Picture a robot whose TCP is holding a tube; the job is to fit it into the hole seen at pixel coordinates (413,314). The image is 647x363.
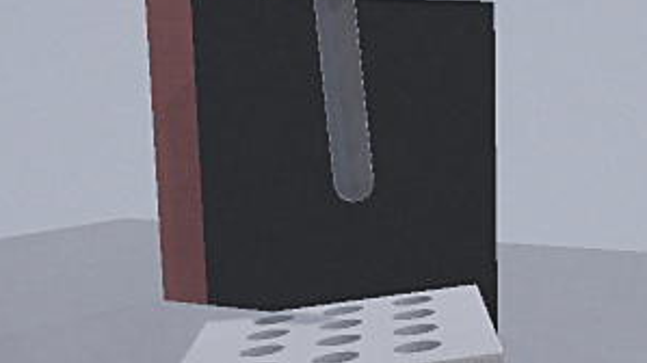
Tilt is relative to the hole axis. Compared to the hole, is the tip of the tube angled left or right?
Left.
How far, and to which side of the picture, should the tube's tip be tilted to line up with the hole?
2° to the right
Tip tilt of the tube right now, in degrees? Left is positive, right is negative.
+2°
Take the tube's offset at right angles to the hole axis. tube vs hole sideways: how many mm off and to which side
9 mm, left
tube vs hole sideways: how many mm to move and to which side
9 mm, right
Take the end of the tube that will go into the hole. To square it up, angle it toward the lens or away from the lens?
Away from the lens
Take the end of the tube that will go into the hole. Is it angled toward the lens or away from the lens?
Toward the lens
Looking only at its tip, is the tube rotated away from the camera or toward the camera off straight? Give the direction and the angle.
Toward the camera, 7°
